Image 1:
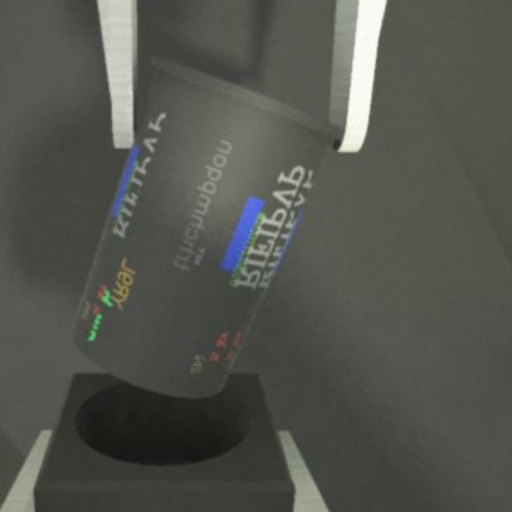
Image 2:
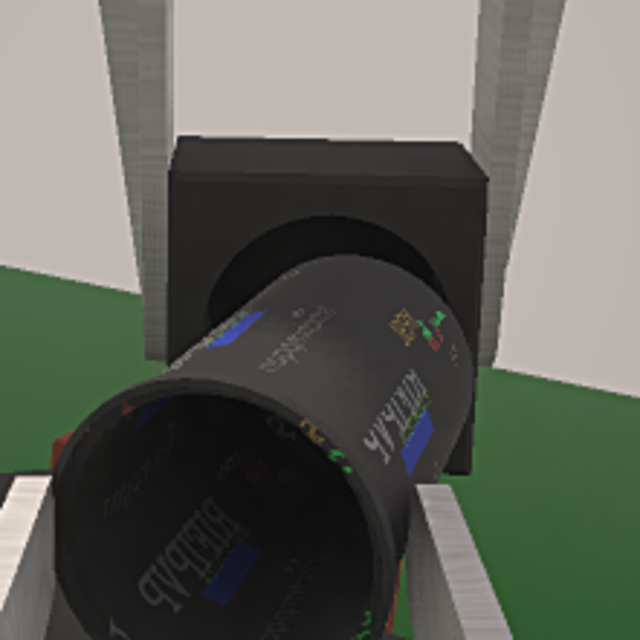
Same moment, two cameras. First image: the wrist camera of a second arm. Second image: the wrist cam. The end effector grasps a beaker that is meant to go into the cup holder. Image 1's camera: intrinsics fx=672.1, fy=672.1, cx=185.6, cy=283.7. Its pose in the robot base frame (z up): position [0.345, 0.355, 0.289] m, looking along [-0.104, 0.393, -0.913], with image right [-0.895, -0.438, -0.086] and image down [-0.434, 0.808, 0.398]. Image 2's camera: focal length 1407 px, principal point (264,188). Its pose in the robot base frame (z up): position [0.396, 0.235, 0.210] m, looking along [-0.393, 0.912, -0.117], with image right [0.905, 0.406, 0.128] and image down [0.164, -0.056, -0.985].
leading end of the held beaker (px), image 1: (149,354)
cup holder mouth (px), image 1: (163,416)
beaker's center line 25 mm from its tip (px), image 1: (189,251)
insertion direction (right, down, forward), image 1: [-0.02, 0.95, 0.31]
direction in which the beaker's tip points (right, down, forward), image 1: [-0.35, 0.90, 0.26]
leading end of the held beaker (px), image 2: (354,369)
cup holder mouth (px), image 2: (327,336)
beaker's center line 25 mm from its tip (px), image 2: (304,434)
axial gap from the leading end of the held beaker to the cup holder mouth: 15.4 mm
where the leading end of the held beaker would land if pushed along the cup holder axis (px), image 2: (347,336)
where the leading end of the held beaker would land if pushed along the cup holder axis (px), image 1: (149,416)

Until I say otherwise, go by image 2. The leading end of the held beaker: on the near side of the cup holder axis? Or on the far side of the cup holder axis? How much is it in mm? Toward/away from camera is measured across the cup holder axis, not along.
0.7 mm to the far side

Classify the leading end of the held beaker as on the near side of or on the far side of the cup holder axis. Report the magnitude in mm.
0.7 mm to the far side

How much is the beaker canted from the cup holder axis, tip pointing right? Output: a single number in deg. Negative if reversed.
20

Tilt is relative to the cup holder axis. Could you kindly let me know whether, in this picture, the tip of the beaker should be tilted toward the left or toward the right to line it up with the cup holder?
The tip should be tilted toward the left.

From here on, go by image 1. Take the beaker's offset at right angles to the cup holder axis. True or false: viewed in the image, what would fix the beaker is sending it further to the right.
True

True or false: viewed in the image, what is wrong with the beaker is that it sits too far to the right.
False
